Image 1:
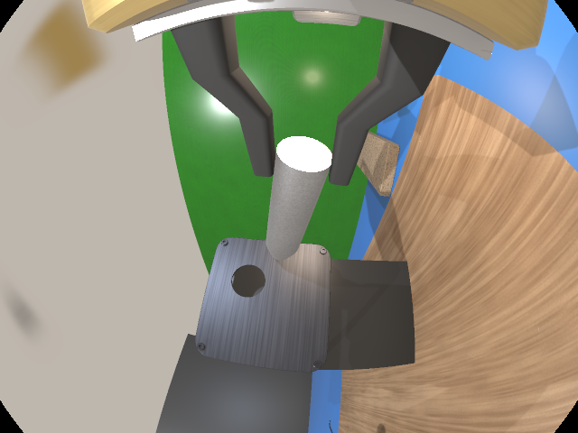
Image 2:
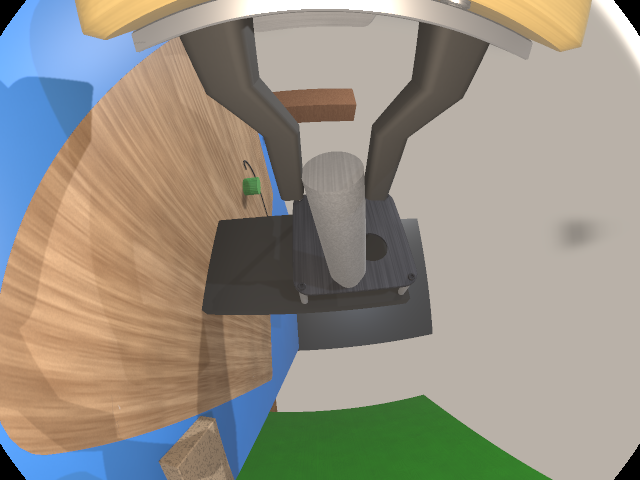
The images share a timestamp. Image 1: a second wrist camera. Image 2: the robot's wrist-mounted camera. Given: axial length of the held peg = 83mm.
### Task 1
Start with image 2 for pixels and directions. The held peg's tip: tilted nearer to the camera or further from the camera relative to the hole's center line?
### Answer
further
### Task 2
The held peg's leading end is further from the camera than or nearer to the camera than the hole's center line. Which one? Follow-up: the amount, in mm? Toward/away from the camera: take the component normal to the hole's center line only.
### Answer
nearer, 28.1 mm
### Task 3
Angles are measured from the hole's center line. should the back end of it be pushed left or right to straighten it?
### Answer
right
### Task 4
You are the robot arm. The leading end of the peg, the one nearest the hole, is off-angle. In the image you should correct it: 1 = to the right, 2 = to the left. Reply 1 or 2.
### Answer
2
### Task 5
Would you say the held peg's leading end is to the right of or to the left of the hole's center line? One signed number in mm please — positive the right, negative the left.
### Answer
-9.0
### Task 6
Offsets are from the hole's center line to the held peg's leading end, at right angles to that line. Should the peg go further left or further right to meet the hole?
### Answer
right
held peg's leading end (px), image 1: (280, 250)
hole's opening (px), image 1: (248, 280)
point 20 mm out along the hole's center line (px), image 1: (241, 269)
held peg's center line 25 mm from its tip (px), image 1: (285, 232)
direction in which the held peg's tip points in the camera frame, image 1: [-0.14, 0.56, 0.81]
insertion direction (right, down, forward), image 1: [0.01, 0.58, 0.82]
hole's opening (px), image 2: (371, 246)
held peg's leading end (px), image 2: (348, 277)
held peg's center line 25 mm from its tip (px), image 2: (346, 257)
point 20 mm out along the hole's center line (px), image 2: (376, 228)
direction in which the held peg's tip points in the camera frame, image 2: [0.17, 0.56, 0.81]
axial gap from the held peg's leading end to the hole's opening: 2.3 mm
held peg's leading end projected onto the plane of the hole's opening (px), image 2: (348, 278)
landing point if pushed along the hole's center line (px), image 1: (280, 252)
